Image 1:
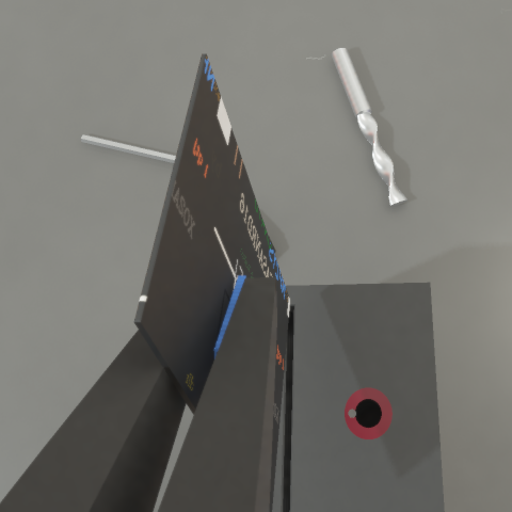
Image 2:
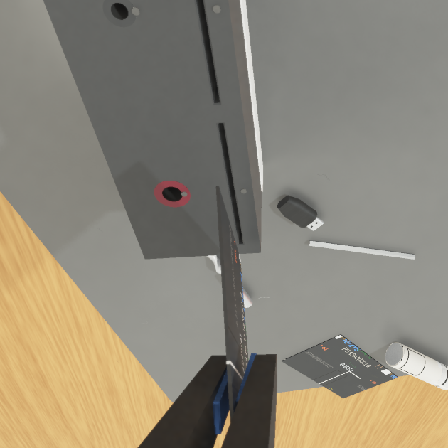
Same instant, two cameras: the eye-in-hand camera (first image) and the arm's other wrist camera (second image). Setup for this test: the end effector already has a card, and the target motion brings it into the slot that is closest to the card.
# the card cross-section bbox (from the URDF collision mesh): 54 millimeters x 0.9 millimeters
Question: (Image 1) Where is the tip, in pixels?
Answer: (279, 401)
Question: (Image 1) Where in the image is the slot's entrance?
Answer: (288, 414)
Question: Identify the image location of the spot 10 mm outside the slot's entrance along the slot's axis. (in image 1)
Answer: (282, 411)
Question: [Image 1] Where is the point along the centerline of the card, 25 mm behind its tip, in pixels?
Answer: (257, 351)
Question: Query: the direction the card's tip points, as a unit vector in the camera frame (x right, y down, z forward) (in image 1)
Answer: [0.13, 0.72, 0.69]
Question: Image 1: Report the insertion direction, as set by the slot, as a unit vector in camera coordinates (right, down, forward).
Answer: [0.06, 0.45, 0.89]
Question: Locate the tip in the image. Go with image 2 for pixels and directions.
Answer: (230, 227)
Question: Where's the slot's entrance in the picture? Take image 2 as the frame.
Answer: (231, 191)
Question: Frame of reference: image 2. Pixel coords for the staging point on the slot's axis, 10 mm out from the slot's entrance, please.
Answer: (230, 210)
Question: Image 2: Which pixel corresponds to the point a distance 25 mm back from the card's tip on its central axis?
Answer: (235, 300)
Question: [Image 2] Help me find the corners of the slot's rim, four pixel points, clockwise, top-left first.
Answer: (217, 125), (223, 125), (243, 243), (238, 243)
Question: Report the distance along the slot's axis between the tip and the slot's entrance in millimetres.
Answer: 16.3 mm
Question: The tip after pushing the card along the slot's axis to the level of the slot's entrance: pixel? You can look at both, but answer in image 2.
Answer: (232, 195)
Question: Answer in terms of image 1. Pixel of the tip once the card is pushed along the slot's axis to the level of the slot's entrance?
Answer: (288, 406)
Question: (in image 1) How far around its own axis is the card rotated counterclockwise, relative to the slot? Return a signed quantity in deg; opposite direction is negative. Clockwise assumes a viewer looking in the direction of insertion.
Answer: 0
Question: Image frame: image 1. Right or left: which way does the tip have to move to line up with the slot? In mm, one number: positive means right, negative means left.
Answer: 0.0
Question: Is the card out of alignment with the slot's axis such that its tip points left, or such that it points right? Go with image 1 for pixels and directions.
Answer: right
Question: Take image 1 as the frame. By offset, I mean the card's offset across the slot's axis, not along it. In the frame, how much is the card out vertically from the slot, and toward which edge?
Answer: 1.8 mm, toward the top edge
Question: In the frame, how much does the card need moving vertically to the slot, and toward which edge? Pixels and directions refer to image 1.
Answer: 1.8 mm, toward the bottom edge
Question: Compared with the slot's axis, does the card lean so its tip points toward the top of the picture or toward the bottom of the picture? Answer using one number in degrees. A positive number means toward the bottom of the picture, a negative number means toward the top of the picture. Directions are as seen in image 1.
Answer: 19
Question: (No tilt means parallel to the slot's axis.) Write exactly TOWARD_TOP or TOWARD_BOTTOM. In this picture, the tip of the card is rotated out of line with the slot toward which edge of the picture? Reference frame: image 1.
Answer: TOWARD_BOTTOM
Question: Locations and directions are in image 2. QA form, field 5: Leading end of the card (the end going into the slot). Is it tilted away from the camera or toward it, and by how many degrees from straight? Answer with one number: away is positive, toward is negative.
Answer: -18°
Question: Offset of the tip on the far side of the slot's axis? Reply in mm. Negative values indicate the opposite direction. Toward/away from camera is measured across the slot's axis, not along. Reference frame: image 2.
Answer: 1.8
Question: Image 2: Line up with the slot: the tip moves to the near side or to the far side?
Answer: near side
